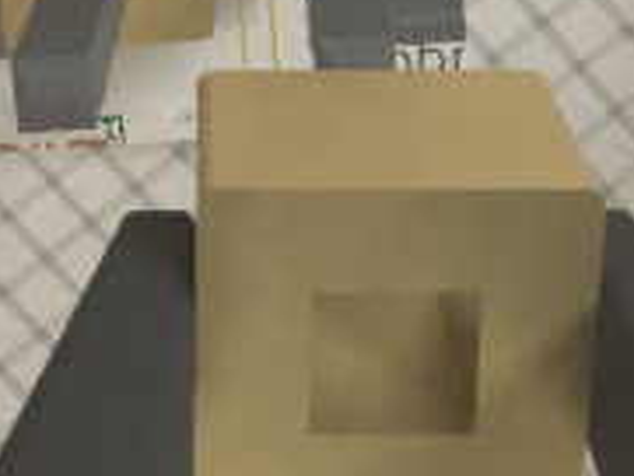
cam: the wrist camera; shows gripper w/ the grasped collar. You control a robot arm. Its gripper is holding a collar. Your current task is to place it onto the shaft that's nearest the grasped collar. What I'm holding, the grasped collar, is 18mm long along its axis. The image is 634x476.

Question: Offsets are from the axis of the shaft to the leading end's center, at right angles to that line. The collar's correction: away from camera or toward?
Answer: Toward the camera.
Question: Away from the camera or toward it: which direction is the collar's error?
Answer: Away from the camera.
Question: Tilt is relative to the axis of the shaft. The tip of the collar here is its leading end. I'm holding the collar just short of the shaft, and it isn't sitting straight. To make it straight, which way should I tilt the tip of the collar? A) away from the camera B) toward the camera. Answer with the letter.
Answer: A
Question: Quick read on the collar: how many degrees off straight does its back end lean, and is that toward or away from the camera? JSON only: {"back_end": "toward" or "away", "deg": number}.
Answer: {"back_end": "away", "deg": 4.8}
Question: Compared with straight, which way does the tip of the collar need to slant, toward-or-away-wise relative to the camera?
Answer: Away from the camera
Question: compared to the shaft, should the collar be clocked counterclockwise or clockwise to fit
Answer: counterclockwise
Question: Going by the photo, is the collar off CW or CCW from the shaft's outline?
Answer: It's off 5.0° CW.
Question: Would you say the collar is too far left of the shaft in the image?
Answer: Yes
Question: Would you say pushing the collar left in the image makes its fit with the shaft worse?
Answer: Yes
